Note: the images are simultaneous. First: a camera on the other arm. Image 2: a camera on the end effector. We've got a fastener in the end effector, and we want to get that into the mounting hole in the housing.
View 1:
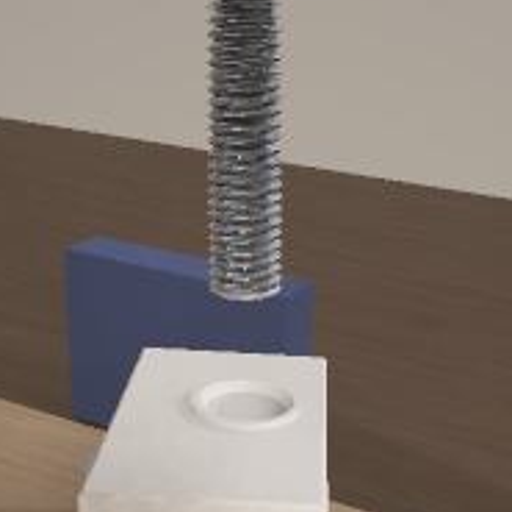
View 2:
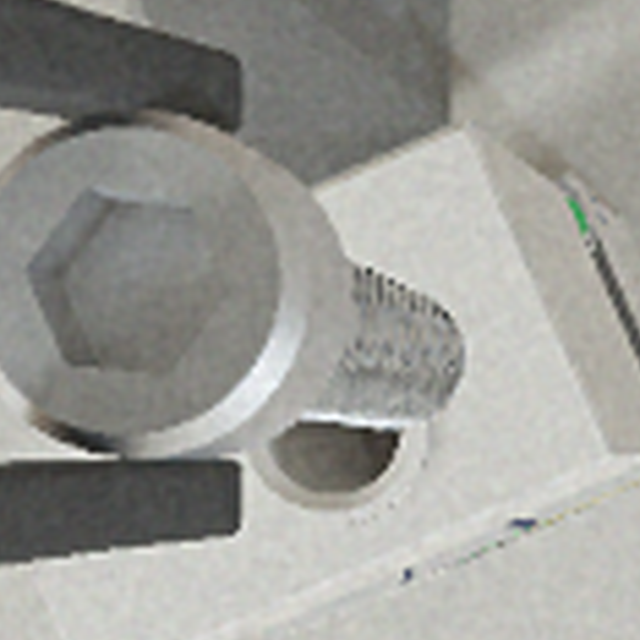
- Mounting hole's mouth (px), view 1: (246, 399)
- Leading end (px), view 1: (245, 289)
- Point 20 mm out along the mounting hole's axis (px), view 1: (249, 311)
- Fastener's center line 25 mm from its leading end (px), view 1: (245, 175)
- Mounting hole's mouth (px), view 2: (328, 427)
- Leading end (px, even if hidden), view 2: (397, 359)
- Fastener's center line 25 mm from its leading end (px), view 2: (340, 343)
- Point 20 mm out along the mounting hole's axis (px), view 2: (282, 427)
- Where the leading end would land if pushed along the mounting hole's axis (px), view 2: (433, 364)
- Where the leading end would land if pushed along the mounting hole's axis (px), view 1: (242, 372)

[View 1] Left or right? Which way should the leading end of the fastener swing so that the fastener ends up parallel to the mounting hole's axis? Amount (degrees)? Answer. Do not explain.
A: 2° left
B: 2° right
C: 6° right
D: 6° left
A

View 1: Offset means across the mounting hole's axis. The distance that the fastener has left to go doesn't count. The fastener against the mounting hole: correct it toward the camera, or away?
toward the camera

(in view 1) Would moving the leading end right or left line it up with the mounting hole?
Right

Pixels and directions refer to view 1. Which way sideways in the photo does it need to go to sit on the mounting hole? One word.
right
